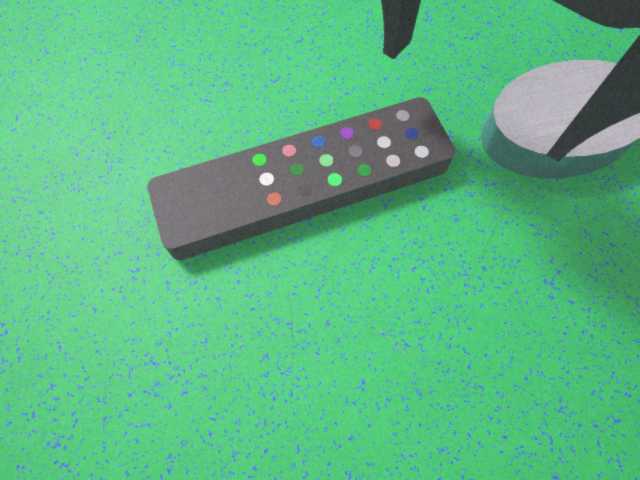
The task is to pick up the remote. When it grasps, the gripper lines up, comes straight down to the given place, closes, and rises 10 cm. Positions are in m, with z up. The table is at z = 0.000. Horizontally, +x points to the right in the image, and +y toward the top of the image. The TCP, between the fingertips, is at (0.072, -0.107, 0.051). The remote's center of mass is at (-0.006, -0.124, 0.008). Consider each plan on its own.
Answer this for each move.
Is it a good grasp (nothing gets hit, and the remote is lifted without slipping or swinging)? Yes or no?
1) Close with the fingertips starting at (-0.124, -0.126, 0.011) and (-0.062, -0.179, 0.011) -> No
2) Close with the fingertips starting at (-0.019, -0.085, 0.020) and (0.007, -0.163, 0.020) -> No
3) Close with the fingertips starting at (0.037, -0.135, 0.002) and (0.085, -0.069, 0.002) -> No
